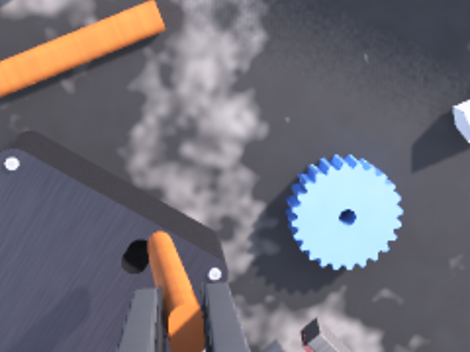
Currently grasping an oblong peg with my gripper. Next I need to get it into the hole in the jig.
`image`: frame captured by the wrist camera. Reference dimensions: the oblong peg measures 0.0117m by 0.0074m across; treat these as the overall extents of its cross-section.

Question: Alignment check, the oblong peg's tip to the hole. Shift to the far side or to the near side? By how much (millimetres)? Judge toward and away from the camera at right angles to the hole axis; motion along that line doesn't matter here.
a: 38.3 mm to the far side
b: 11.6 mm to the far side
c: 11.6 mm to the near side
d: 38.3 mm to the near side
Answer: b
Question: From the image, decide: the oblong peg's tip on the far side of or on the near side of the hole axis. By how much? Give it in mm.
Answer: 11.6 mm to the near side
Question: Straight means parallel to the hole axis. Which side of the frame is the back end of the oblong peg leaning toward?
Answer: Right
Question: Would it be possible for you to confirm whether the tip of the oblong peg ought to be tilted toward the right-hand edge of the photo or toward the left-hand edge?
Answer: It ought to be tilted toward the right-hand edge.
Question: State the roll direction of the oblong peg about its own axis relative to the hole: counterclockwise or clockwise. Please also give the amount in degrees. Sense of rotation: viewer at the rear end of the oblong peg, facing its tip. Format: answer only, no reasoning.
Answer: 35° counterclockwise
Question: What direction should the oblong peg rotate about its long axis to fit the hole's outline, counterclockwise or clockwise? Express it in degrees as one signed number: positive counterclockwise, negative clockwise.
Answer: -35
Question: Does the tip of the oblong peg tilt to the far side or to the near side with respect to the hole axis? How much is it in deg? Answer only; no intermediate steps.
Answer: 9° to the far side
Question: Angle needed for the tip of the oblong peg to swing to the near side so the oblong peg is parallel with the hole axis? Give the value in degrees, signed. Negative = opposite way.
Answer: 9
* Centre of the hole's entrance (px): (137, 256)
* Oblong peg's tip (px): (160, 250)
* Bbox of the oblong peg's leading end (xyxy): [147, 231, 172, 269]
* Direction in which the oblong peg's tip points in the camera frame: [-0.16, -0.04, 0.99]
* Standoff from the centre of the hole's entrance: 21.2 mm
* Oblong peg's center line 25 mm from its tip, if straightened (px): (160, 288)
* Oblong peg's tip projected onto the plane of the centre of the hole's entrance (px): (160, 224)
